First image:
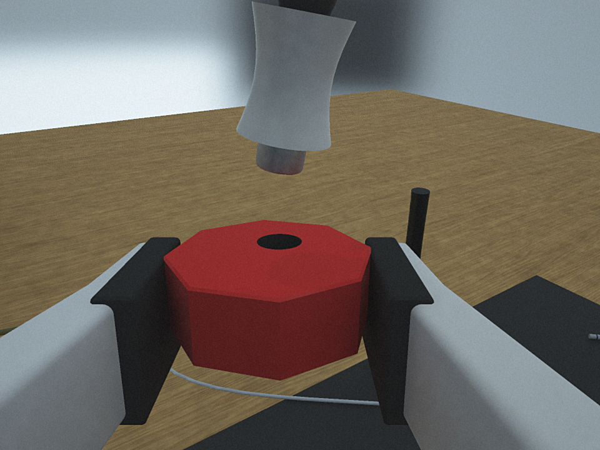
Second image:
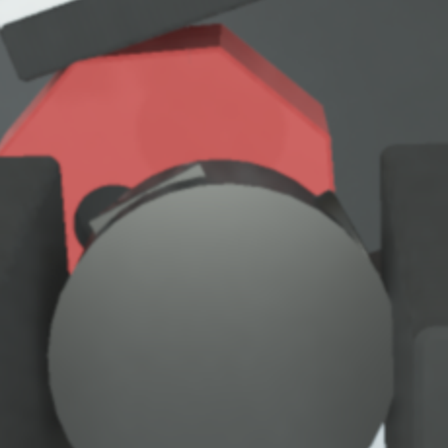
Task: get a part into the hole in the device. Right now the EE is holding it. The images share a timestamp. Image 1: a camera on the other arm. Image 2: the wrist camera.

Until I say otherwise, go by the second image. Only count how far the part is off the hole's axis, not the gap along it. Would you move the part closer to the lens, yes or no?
No
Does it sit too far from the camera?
No.
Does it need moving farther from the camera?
Yes.
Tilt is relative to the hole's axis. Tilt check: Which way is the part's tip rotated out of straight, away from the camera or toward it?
The tip is rotated 11.0° away from the camera.
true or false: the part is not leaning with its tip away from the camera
false
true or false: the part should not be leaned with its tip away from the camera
true
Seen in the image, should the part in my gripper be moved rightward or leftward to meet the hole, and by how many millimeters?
Leftward, 11 mm
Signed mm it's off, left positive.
-11 mm
